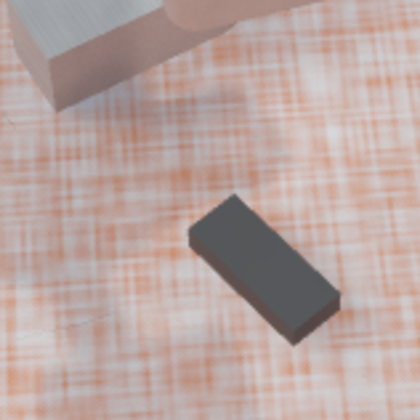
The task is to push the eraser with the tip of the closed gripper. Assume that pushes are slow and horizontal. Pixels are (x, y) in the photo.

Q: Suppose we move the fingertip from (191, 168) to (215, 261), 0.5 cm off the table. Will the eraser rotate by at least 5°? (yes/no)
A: yes
